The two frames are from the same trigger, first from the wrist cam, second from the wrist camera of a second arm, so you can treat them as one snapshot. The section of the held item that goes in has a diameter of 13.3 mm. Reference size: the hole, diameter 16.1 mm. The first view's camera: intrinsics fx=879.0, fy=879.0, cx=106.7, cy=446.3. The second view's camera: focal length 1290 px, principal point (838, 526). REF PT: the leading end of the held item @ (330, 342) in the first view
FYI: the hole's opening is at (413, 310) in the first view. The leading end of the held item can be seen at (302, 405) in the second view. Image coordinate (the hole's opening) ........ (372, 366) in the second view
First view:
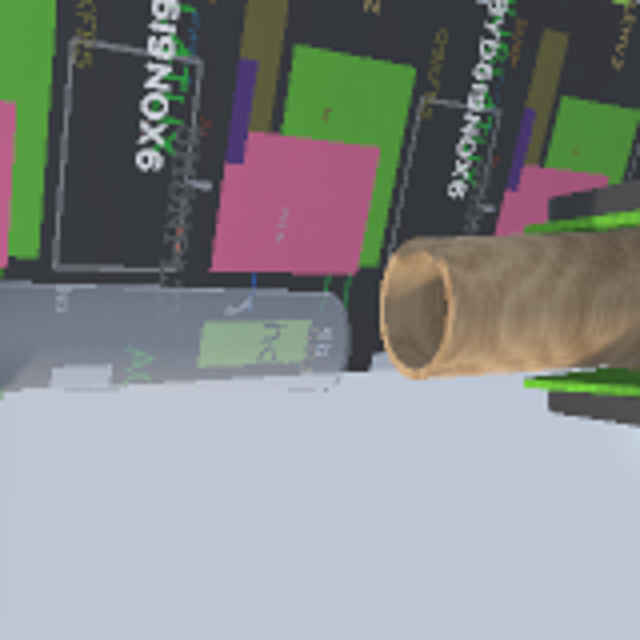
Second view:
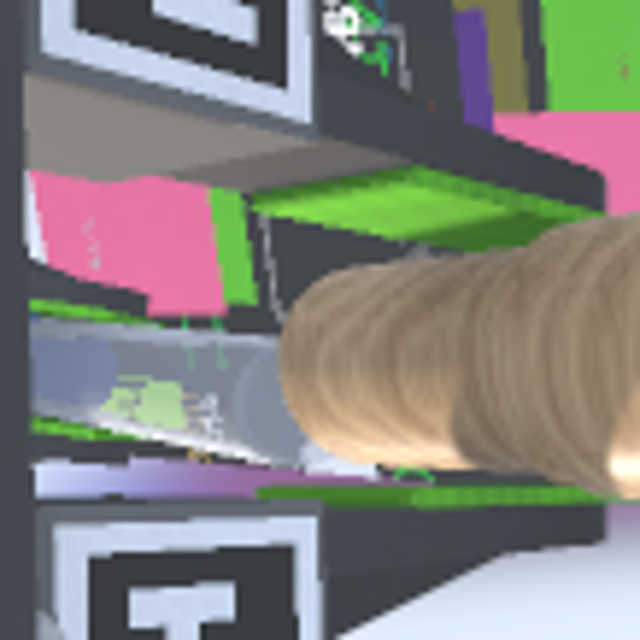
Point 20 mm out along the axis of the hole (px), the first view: (274, 317)
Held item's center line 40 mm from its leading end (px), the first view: (30, 336)
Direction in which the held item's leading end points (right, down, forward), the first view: [0.98, 0.00, 0.18]
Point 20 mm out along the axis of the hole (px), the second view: (270, 369)
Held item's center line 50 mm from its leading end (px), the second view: (106, 375)
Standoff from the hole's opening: 12.4 mm
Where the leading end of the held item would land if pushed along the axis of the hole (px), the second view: (367, 405)
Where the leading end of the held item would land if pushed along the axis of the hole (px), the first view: (415, 337)
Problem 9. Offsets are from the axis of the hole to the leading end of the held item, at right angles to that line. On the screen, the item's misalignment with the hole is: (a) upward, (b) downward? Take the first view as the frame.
(b) downward
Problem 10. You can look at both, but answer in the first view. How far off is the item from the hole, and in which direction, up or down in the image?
3.8 mm down
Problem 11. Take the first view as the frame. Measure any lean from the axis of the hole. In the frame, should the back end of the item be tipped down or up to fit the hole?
down
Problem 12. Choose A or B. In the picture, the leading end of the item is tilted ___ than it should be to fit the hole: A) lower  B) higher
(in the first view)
A
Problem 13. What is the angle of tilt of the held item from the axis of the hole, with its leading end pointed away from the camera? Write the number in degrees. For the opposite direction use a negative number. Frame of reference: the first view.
0
